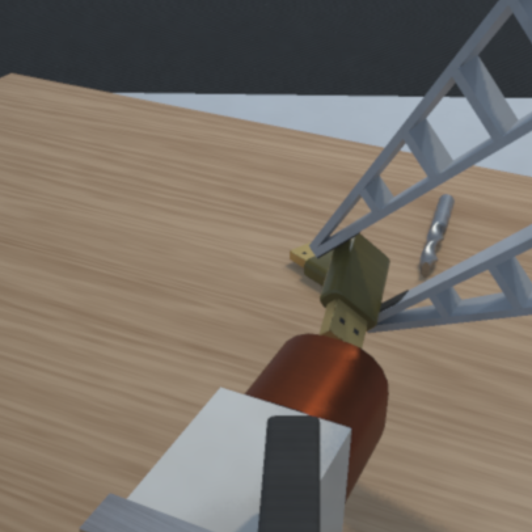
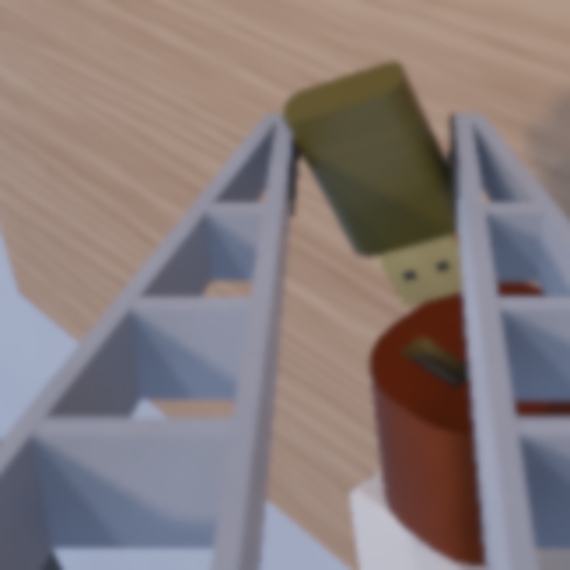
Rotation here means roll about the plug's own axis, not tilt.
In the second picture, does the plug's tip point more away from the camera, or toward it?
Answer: Away

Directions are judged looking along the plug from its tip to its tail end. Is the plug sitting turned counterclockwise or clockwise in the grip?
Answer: Counterclockwise
